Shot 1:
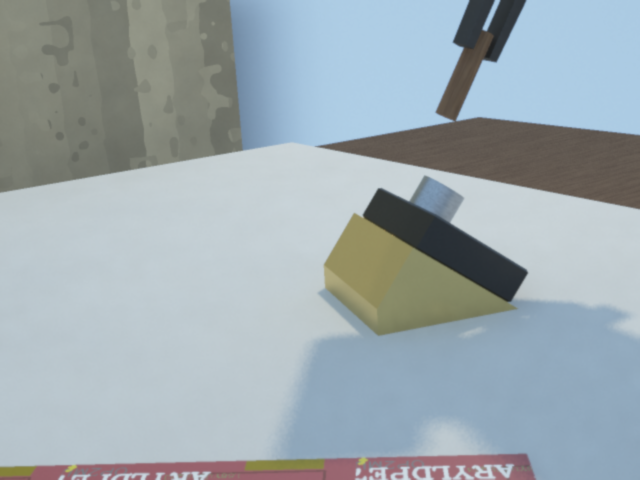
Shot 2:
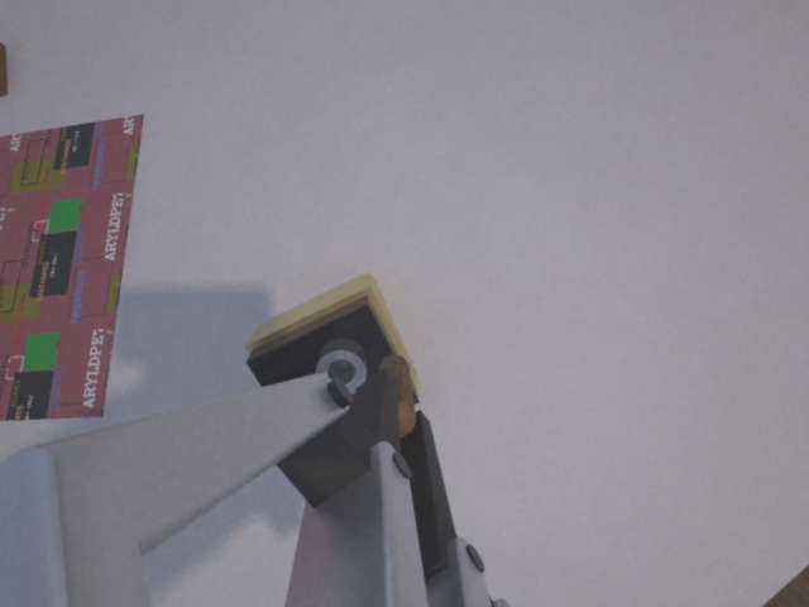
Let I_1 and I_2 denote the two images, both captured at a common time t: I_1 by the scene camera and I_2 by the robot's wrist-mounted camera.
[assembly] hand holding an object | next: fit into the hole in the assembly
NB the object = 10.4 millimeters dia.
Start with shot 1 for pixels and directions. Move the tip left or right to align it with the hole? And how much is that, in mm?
Right, 15.6 mm
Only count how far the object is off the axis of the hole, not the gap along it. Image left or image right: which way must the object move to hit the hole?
Image right
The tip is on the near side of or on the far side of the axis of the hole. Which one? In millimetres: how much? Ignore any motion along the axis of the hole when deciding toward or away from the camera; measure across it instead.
Far side, 19.2 mm
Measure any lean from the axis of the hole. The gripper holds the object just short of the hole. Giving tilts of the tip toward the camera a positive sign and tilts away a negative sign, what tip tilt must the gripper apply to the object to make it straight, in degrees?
+3°
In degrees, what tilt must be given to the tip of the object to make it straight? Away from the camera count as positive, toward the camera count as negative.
-3°
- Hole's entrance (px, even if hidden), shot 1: (444, 186)
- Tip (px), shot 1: (445, 116)
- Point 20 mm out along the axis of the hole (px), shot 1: (467, 147)
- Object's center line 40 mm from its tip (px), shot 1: (481, 36)
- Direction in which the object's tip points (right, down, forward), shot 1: [-0.39, 0.91, 0.10]
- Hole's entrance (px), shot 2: (341, 373)
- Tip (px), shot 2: (394, 369)
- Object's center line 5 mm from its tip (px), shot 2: (394, 374)
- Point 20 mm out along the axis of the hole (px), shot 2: (338, 397)
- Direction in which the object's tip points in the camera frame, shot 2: [-0.03, -0.19, 0.98]
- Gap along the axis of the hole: 29.7 mm
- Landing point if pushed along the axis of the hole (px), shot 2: (389, 338)
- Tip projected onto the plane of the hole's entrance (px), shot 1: (412, 172)
